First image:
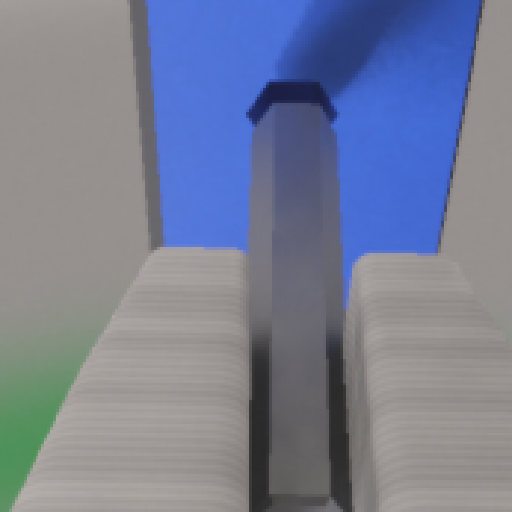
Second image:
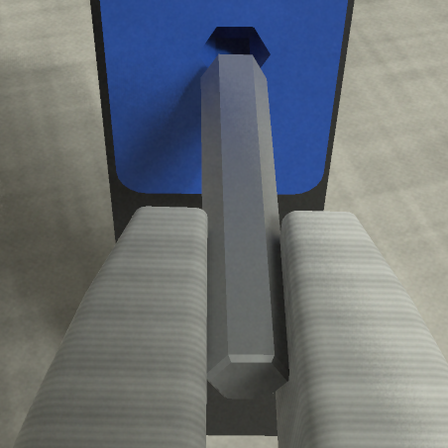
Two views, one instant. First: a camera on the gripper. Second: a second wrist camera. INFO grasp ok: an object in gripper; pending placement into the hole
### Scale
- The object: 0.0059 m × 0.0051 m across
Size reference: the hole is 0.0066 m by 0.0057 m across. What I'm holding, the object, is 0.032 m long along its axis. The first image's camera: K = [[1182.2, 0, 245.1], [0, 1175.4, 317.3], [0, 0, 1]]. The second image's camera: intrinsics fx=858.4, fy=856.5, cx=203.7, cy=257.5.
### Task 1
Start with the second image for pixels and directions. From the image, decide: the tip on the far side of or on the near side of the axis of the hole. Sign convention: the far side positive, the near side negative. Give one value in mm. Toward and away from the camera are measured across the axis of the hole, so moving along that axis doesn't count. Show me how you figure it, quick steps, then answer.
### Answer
The second image: tip at (233, 75), hole at (234, 54)
The first image: tip at (294, 130), hole at (292, 114)
Let g be the gap along the axis, d the offset away from the second image's camera, and s the offset to the right in the second image
s ≈ -0.1 mm
In the second image it looks 1.9 mm out along the axis: 0.56 g + 0.83 d = 1.9
In the first image it looks 1.1 mm out along the axis: 0.63 g - 0.77 d = 1.1
Solving: g = 2.5 mm, d = 0.6 mm
Final answer: 0.6
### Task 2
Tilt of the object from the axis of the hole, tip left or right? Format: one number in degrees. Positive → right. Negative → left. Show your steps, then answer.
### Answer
Tip at (233, 75)
30 mm back along its center line: (247, 352)
If it were straight, that would be at (240, 343)
The difference has a component of 6.6 px right
At about 15.06 px/mm, that's 6.6 / 15.06 = 0.4 mm
Its back end leans asin(0.4 / 30) = 1° that way, so its tip points left
Final answer: -1
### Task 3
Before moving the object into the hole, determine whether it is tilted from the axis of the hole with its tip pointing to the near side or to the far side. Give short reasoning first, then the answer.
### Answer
If it were straight, the object would be seen about 35° from end-on
It's seen about 37° from end-on
Its back end leans 37 - 35 = 2° to the far side, so its tip points to the near side
Final answer: near side
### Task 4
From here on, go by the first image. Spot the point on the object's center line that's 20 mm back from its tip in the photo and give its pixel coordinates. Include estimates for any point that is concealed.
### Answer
(295, 347)
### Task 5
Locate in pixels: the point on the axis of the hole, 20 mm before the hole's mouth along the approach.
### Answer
(298, 330)
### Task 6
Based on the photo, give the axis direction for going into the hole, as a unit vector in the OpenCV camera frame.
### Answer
[0.01, -0.75, 0.66]
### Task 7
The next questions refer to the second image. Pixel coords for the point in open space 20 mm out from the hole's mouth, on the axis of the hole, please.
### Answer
(238, 206)
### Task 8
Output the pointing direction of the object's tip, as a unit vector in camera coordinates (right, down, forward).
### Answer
[-0.01, -0.76, 0.65]
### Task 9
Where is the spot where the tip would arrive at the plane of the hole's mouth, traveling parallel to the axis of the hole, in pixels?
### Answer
(233, 59)
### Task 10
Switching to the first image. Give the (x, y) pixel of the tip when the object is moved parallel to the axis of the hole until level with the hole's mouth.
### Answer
(293, 107)
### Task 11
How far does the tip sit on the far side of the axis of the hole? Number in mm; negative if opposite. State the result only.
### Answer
-0.6
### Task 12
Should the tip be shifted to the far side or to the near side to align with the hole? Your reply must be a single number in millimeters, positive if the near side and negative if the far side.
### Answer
-0.6
